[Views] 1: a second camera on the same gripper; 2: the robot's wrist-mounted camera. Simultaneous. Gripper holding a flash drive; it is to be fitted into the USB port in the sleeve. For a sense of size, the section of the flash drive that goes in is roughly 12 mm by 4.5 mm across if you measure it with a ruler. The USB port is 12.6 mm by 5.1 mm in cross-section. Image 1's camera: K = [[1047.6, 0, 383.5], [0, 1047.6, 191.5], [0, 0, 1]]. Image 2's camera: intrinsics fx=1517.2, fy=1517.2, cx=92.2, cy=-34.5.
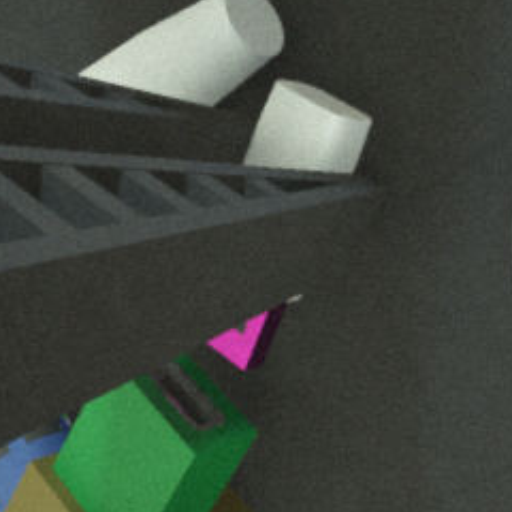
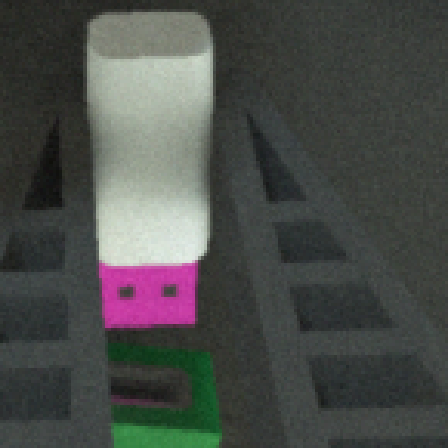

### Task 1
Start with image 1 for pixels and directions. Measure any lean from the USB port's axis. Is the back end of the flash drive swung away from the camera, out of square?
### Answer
Yes
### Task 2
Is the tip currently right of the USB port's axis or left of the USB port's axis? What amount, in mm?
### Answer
right, 1.9 mm
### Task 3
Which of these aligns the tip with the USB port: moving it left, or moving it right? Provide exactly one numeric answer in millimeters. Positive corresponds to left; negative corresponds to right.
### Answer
1.9
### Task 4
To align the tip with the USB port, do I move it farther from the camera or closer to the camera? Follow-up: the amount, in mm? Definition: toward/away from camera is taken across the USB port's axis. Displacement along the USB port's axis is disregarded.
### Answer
closer, 3.2 mm
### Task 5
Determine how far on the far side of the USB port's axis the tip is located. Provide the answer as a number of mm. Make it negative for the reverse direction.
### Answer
3.2
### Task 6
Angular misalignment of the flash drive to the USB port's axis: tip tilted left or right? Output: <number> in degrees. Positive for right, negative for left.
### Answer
7
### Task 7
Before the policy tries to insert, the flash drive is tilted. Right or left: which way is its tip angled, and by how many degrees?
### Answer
Right, 7 degrees
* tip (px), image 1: (225, 348)
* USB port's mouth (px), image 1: (184, 394)
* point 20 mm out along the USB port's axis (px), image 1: (241, 293)
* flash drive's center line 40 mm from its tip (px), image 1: (321, 108)
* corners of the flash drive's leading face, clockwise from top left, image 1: (188, 330), (208, 327), (262, 367), (243, 371)
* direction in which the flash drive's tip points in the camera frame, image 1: [-0.38, 0.89, 0.24]
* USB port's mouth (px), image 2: (134, 384)
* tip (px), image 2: (146, 314)
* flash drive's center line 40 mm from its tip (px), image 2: (149, 44)
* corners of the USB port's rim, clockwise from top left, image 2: (85, 364), (181, 373), (185, 404), (86, 394)
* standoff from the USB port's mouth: 8.5 mm
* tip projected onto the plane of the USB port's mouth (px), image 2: (133, 362)
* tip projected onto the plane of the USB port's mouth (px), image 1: (201, 389)
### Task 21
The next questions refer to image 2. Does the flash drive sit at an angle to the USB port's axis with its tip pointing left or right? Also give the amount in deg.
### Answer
right, 11°
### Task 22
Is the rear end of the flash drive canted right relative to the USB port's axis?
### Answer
no
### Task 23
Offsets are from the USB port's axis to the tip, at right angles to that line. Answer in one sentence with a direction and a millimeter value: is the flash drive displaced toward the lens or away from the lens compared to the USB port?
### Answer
It is displaced 3.6 mm away from the lens.
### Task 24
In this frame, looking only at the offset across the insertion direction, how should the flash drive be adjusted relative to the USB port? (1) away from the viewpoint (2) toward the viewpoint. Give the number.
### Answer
2
